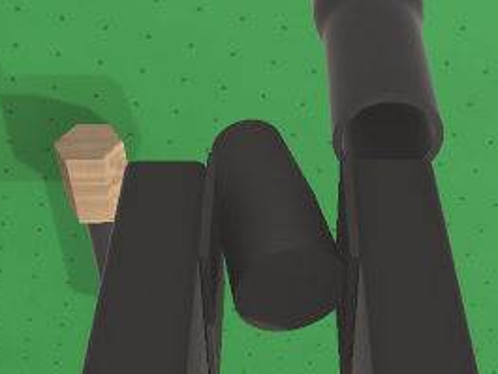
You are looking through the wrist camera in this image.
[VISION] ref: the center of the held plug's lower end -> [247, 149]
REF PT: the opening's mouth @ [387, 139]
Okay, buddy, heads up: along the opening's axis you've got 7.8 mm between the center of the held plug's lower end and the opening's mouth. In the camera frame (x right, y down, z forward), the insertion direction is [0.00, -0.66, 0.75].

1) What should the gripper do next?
Swing the held plug's rear end 12 degrees left, pivoting on its tip. Shift the held plug 20.6 mm right and 6.1 mm farther from the camera. Then slide it straight in.
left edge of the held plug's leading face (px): [211, 156]
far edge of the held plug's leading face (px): [250, 176]
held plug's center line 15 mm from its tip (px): [269, 219]
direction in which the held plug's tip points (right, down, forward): [-0.21, -0.63, 0.74]
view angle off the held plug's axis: 39 degrees
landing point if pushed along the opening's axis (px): [248, 115]
